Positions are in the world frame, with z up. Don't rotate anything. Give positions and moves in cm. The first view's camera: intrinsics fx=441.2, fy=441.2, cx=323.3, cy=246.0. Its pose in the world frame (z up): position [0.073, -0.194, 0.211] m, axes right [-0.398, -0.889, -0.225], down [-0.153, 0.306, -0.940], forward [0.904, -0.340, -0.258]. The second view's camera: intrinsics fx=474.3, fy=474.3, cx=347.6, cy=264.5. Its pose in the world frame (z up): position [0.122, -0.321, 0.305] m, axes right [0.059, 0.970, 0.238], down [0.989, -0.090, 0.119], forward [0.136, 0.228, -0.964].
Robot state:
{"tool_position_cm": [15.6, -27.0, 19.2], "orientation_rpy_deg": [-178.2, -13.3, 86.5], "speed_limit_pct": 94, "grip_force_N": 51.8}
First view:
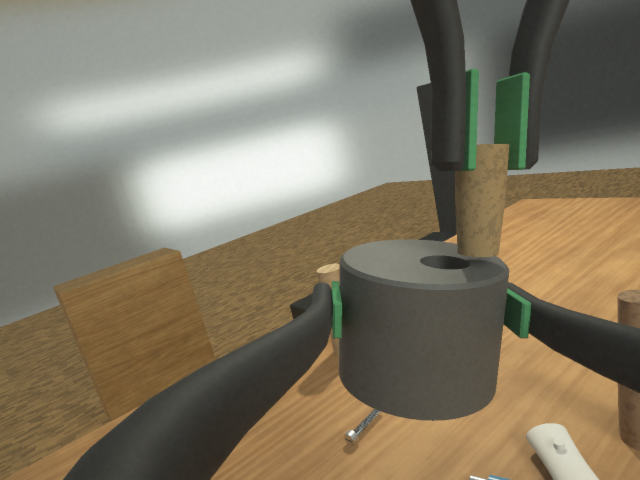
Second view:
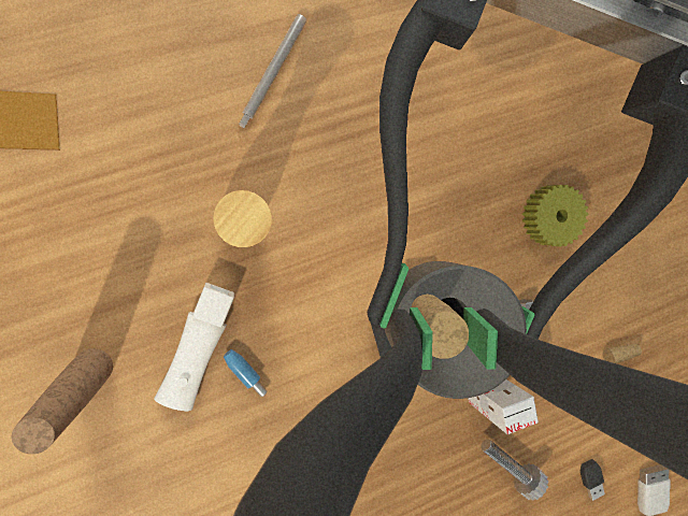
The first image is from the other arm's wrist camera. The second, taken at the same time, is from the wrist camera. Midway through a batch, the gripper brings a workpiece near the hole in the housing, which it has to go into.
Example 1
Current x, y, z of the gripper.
[15.6, -27.0, 19.2]
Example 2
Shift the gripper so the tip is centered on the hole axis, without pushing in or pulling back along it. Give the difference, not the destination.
[0.3, 0.7, 0.2]
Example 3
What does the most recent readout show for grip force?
51.8 N
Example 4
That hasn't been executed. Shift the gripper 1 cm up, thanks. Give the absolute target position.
[15.6, -27.0, 20.2]
